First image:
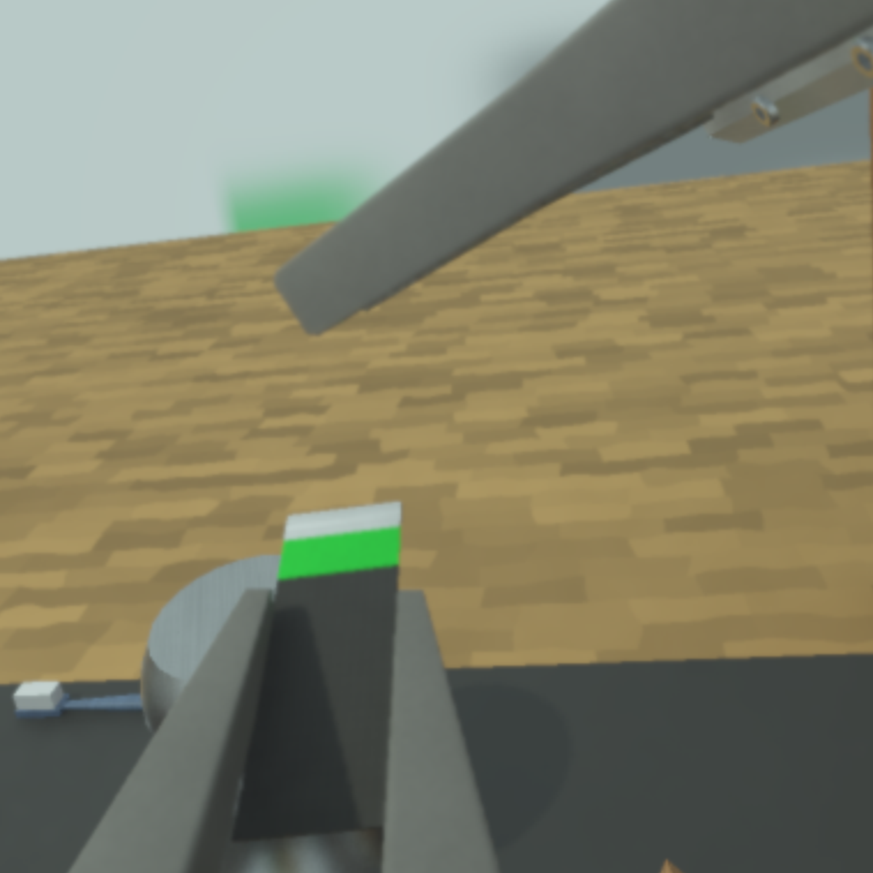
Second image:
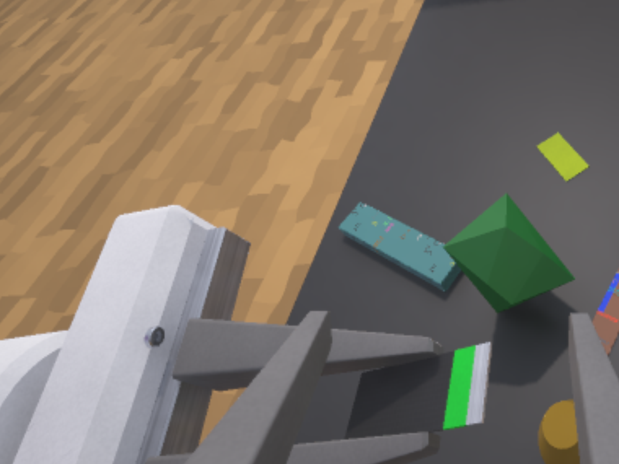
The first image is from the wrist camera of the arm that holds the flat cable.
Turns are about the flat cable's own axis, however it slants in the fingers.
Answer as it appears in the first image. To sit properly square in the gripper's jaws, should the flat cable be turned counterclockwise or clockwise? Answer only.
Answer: Clockwise
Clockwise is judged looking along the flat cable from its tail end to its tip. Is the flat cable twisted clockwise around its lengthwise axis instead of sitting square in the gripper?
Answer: No
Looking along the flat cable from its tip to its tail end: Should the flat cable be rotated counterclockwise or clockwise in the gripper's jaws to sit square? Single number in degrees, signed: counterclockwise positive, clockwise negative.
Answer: 12
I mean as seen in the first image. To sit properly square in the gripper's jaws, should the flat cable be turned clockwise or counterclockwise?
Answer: Clockwise
